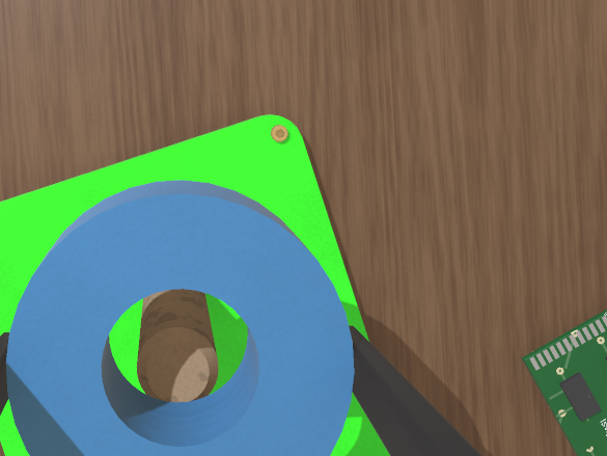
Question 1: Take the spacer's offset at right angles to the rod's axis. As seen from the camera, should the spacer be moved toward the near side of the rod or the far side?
far
